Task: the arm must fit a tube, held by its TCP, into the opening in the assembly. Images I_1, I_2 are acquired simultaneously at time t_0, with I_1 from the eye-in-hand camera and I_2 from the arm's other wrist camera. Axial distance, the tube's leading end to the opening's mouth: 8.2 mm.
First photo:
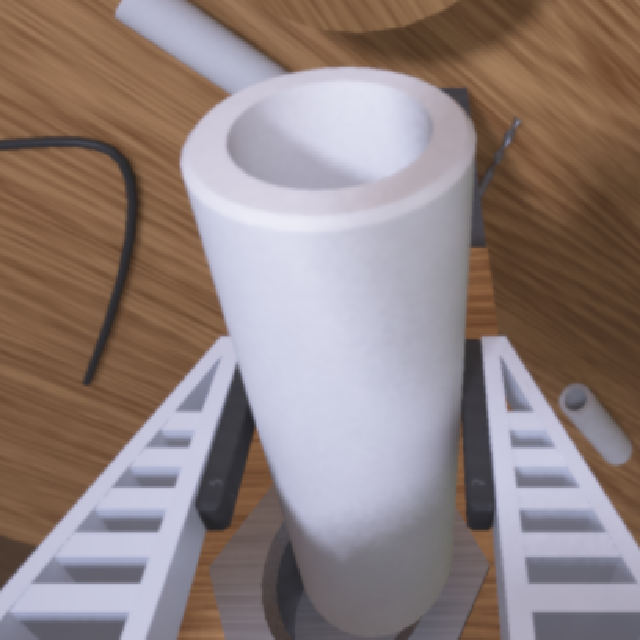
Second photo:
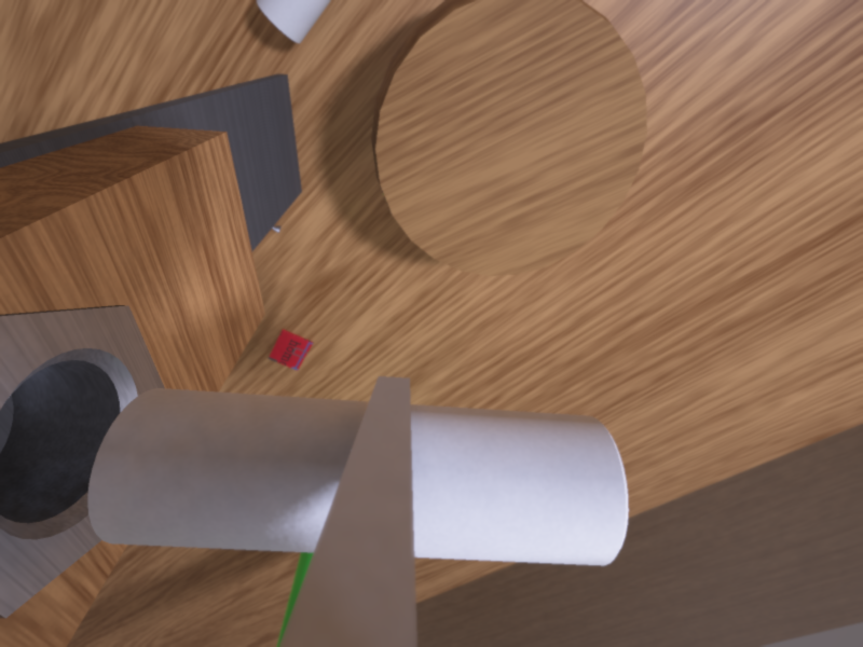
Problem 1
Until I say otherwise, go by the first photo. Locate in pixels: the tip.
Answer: [376, 542]
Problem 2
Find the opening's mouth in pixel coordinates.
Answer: [348, 566]
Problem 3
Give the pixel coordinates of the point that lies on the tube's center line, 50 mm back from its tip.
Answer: [351, 310]
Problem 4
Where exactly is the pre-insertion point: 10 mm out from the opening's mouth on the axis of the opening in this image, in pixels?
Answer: [341, 536]
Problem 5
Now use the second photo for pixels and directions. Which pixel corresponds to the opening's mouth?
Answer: [76, 437]
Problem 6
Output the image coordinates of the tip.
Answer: [145, 461]
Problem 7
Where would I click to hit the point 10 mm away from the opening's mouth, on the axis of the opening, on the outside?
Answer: [147, 440]
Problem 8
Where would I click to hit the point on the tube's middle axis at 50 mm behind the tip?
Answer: [467, 478]
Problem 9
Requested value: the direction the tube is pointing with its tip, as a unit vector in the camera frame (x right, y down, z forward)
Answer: [-1.00, -0.08, -0.05]
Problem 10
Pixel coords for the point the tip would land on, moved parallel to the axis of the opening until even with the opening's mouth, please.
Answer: [90, 459]
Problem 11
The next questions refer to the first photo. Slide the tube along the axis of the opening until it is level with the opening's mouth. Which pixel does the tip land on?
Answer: [381, 566]
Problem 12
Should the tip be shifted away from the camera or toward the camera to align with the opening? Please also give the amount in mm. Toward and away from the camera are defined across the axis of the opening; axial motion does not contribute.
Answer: Away, 1.6 mm
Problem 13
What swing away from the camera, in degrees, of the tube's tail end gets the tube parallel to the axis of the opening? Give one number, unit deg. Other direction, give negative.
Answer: 1
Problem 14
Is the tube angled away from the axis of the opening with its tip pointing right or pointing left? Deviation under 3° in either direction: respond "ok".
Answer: ok
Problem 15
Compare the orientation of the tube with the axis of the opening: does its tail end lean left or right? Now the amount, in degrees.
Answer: Right, 1°
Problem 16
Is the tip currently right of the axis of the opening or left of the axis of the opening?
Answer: Right
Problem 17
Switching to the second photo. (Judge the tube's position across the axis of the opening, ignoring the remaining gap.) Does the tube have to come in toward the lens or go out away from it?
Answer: in
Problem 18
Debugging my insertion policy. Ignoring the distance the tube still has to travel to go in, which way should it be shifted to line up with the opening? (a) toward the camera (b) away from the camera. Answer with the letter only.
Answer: a
